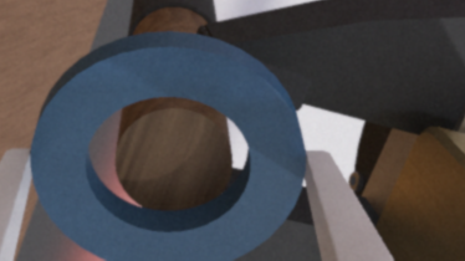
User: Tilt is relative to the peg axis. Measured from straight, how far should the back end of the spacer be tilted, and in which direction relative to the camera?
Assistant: 8°, toward the camera
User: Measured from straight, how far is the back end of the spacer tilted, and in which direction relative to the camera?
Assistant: 8°, away from the camera
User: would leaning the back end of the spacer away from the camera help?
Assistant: no
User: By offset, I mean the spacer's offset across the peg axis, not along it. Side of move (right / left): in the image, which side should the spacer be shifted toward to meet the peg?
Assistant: Right
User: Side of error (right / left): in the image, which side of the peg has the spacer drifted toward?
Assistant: Left
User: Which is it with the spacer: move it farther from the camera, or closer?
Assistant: Move it farther from the camera, 6 mm.
